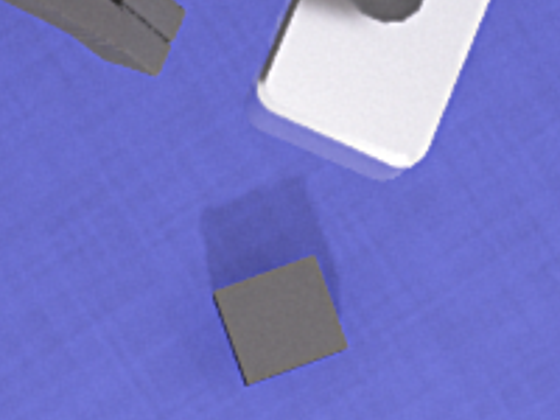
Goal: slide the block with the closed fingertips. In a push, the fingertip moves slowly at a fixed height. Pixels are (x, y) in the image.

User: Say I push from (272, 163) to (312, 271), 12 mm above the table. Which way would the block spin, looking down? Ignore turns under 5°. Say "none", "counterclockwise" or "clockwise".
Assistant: clockwise
